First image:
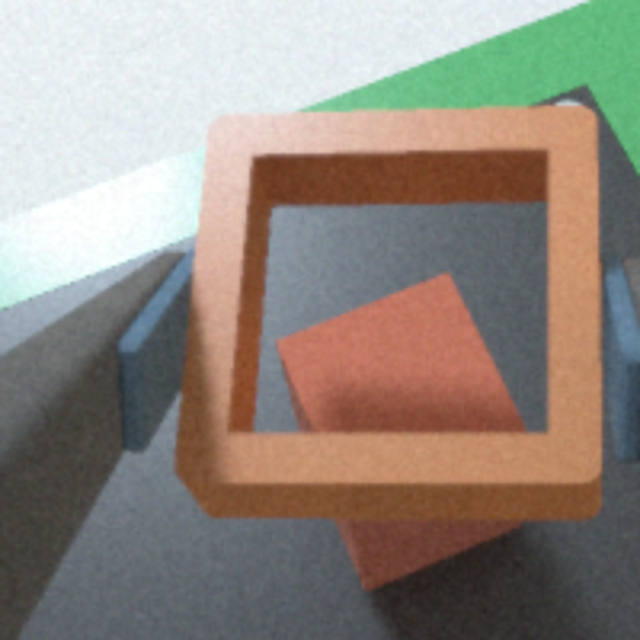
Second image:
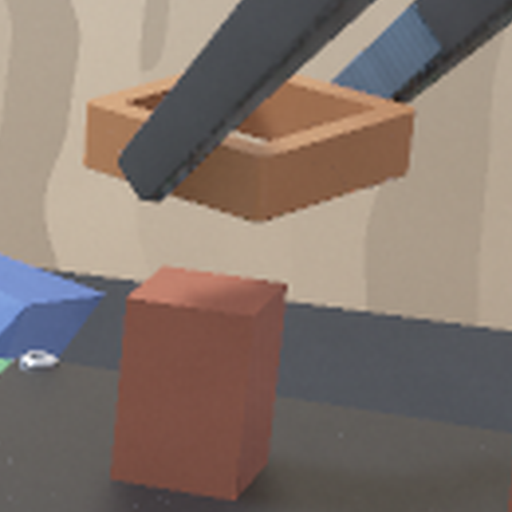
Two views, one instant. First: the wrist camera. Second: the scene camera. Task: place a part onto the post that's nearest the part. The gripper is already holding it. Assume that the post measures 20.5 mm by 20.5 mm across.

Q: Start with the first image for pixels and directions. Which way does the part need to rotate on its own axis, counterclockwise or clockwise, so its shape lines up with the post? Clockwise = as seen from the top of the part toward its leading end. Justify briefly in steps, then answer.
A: Across its leading end, its midline runs from [216, 335] to [599, 332]
Matched to the post, that would run from [227, 411] to [580, 257]
So it's rolled about 25° clockwise
Final answer: counterclockwise

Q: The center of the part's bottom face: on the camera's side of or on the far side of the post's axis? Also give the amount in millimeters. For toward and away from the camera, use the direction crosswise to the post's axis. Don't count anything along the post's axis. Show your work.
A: The first image: leading end at [405, 333], post at [398, 385]
The second image: leading end at [244, 169], post at [207, 290]
Let g be the gap along the axis, d the offset away from the first image's camera, and s the offset to the right in the first image
s ≈ 1.2 mm
In the first image it looks 4.7 mm out along the axis: 0.4 g + 0.92 d - 0.01 s = 4.7
In the second image it looks 19.1 mm out along the axis: 0.96 g + 0.15 d + 0.24 s = 19.1
Solving: g = 20.2 mm, d = -3.6 mm
Final answer: camera's side, 3.6 mm

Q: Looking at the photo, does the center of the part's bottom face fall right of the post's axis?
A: yes

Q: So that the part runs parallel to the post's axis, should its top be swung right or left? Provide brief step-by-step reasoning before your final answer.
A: Leading end at [405, 333]
10 mm back along its center line: [393, 289]
If it were straight, that would be at [400, 285]
The difference has a component of 7.6 px left
At about 11.23 px/mm, that's 7.6 / 11.23 = 0.7 mm
Its top leans asin(0.7 / 10) = 4° that way, so its leading end points right
Final answer: right
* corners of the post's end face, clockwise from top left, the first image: [275, 341], [448, 272], [527, 430], [345, 506]
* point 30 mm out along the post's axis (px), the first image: [383, 251]
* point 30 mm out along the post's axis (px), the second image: [226, 105]
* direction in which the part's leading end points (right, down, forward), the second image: [0.02, 0.90, 0.44]
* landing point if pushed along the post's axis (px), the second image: [231, 293]
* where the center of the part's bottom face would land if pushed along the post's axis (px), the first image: [413, 415]
